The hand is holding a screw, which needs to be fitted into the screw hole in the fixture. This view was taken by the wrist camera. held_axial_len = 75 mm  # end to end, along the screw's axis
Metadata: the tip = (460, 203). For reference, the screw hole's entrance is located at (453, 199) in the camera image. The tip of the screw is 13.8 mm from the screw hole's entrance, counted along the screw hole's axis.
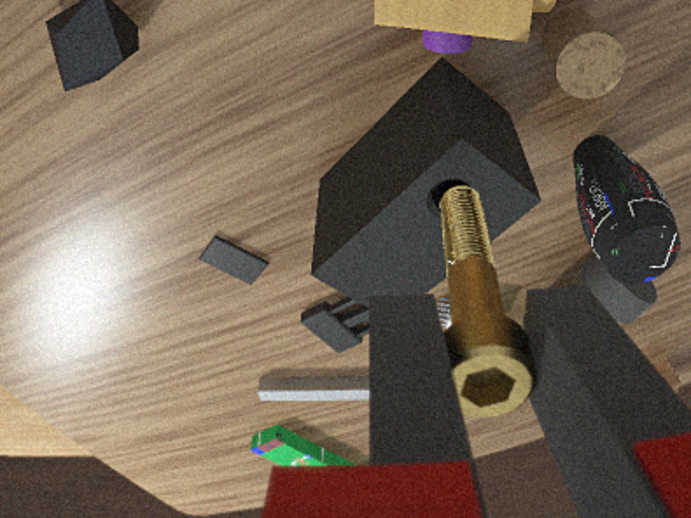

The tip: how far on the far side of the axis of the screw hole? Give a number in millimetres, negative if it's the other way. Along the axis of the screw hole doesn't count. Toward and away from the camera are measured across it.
-9.2

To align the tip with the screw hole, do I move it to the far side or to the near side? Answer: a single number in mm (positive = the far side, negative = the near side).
9.2

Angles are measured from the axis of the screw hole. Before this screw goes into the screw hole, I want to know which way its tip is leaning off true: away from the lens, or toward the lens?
Away from the lens

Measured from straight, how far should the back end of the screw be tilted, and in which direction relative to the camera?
12°, away from the camera

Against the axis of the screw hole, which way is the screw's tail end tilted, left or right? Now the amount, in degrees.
1° left

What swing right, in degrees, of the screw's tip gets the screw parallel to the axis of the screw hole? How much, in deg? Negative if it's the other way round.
-1

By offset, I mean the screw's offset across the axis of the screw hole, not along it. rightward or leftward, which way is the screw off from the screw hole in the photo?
rightward

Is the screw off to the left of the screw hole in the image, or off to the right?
It's off to the right.

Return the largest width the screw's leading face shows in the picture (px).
40

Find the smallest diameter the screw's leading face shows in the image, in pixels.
36

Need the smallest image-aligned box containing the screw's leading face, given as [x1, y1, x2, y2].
[440, 185, 480, 221]

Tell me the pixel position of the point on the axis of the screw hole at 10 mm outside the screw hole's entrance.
(456, 220)

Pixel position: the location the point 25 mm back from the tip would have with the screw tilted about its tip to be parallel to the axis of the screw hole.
(472, 264)

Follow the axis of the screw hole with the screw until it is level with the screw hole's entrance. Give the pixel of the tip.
(455, 175)
